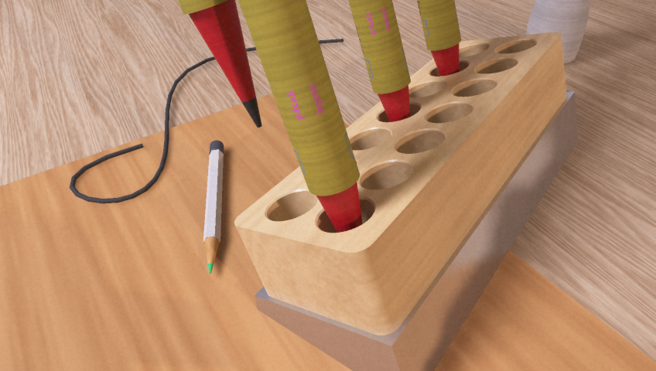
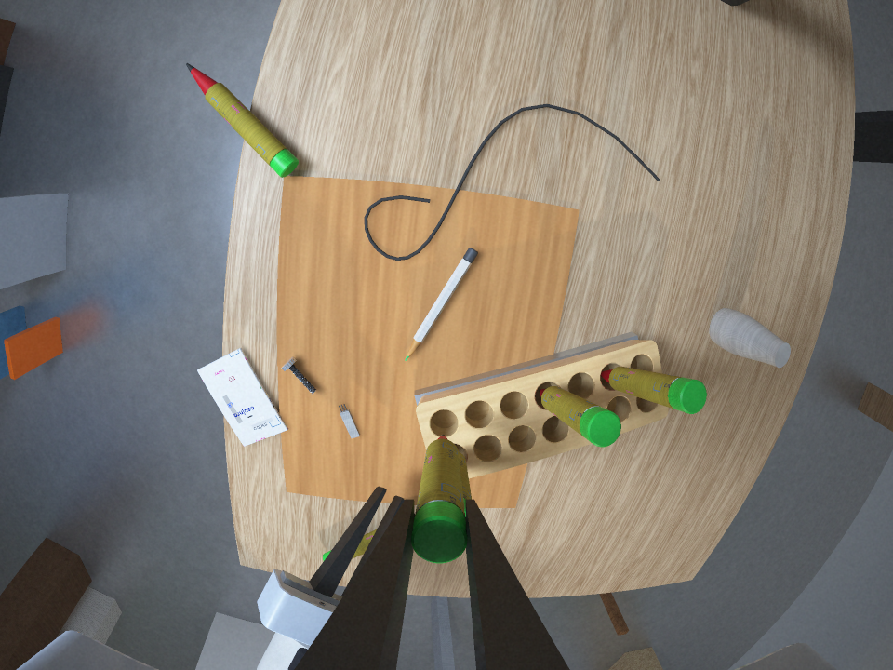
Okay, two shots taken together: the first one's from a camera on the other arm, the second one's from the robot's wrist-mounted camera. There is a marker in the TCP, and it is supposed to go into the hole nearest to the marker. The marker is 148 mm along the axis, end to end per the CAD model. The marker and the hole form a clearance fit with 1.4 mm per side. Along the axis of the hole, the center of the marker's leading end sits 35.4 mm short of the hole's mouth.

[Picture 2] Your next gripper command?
It's lined up and straight, so push it straight in.
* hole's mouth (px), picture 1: (291, 204)
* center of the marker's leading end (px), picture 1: (259, 126)
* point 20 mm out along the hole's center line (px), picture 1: (274, 161)
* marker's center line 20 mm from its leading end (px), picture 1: (239, 75)
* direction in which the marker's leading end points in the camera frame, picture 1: [0.29, 0.84, 0.46]
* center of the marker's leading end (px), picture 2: (442, 435)
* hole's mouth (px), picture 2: (444, 423)
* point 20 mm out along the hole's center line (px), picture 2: (444, 429)
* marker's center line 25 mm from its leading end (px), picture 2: (442, 445)
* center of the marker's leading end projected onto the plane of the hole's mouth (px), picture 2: (443, 424)
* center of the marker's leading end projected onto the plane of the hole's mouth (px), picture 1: (291, 205)
